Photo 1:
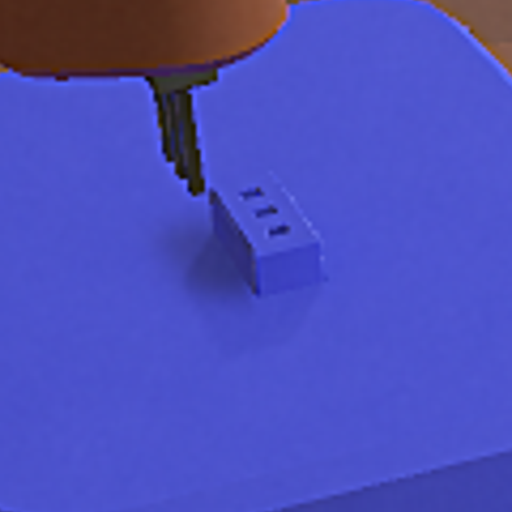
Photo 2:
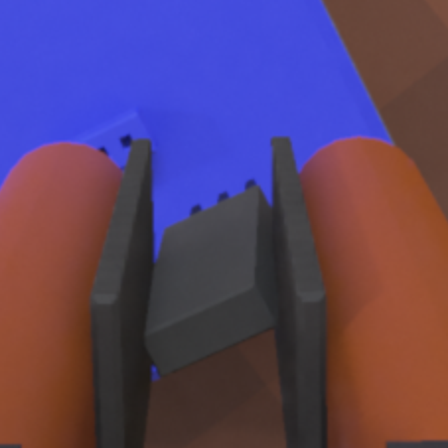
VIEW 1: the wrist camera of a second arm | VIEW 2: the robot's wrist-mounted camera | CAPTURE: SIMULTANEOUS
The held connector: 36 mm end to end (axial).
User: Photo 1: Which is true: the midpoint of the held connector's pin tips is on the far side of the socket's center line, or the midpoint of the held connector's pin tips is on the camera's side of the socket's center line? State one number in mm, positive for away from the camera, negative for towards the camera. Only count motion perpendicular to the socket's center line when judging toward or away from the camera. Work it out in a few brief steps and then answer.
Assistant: Photo 1: tip at (184, 175), socket at (263, 210)
Photo 2: tip at (224, 196), socket at (101, 154)
Let g be the gap along the axis, d the offset away from photo 1's camera, and s the offset to the right in photo 1
s ≈ -5.5 mm
In photo 1 it looks 3.3 mm out along the axis: 0.89 g + 0.46 d + 0.01 s = 3.3
In photo 2 it looks 14.9 mm across the axis (right is positive): -0.83 d - 0.55 s = 14.9
Solving: g = 11.2 mm, d = -14.3 mm
Final answer: -14.3

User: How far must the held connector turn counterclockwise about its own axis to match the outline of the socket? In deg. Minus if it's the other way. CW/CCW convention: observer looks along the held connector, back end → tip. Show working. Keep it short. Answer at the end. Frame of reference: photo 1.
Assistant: Across its tip, its midline runs from (177, 176) to (191, 173)
Matched to the socket, that would run from (177, 176) to (191, 173)
So it's rolled about 0°
Final answer: 0

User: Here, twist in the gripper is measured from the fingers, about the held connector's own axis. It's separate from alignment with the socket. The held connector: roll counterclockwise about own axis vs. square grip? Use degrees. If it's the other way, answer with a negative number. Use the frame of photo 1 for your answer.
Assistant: 26
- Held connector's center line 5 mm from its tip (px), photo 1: (174, 112)
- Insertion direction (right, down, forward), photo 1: [0.15, 0.86, 0.49]
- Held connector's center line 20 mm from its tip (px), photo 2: (215, 262)
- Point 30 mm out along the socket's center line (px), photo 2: (74, 233)
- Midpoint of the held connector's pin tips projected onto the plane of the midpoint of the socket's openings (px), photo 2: (223, 169)
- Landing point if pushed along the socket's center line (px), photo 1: (203, 307)

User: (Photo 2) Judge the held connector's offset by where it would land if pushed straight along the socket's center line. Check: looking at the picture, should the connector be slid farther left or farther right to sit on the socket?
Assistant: Farther left

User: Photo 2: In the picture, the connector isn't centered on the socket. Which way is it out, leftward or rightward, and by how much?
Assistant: Rightward, 15.2 mm

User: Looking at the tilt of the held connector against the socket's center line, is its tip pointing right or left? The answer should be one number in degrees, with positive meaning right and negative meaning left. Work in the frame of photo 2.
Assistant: 2

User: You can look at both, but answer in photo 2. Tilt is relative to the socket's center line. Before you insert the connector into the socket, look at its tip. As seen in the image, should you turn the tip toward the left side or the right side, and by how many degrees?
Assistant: The left side, 2 degrees
